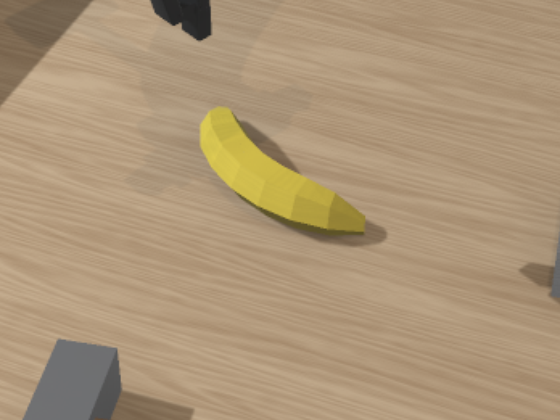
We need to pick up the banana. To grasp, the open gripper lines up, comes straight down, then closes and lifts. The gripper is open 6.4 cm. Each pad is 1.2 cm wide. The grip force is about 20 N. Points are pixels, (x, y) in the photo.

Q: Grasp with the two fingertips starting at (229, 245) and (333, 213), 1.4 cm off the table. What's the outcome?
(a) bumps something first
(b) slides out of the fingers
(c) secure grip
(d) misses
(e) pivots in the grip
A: a
